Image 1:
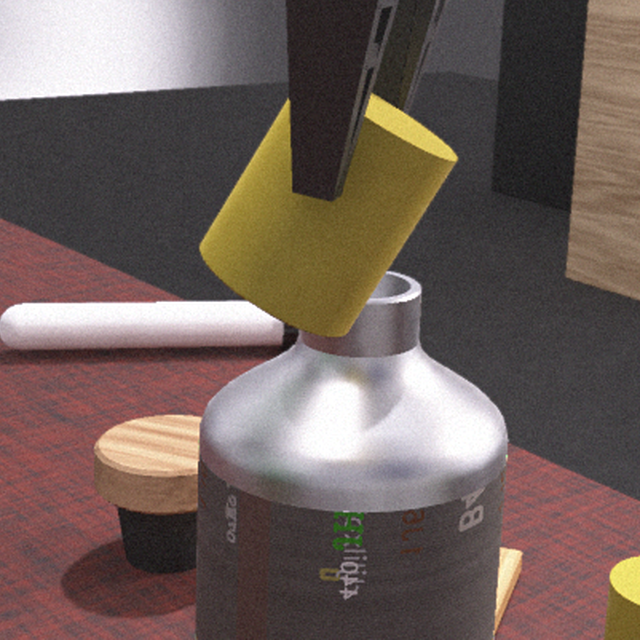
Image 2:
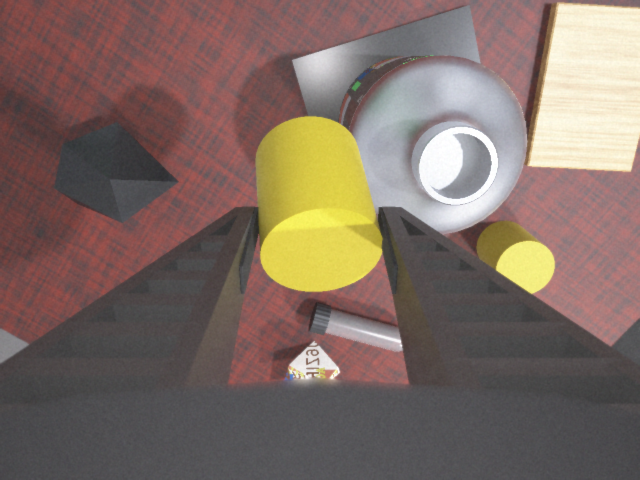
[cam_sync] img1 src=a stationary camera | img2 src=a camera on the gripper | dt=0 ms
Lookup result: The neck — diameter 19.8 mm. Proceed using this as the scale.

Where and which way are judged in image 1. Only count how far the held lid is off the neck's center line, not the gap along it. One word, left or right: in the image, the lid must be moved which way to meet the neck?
right
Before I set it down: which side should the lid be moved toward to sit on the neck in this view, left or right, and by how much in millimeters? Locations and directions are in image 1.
Right, 13 millimeters
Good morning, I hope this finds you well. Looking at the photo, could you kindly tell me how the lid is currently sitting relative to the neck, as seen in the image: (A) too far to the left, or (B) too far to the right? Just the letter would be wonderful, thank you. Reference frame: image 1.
A
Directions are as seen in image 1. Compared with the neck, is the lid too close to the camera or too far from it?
Too close
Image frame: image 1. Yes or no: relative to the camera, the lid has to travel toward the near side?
No
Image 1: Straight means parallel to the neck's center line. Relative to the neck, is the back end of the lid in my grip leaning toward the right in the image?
Yes
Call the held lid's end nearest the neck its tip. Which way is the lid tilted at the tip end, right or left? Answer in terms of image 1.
Left
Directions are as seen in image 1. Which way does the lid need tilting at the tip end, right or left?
Right
